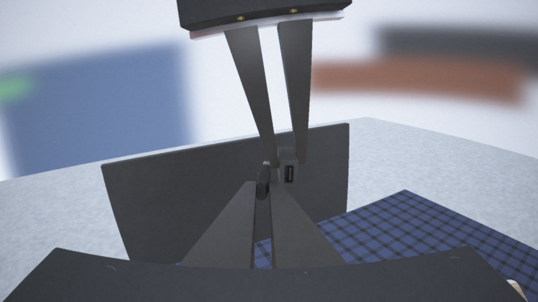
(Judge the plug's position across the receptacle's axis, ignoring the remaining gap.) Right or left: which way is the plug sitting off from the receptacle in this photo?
left
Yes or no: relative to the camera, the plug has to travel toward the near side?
No
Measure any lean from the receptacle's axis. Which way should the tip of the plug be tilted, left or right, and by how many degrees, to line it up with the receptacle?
Left, 6 degrees
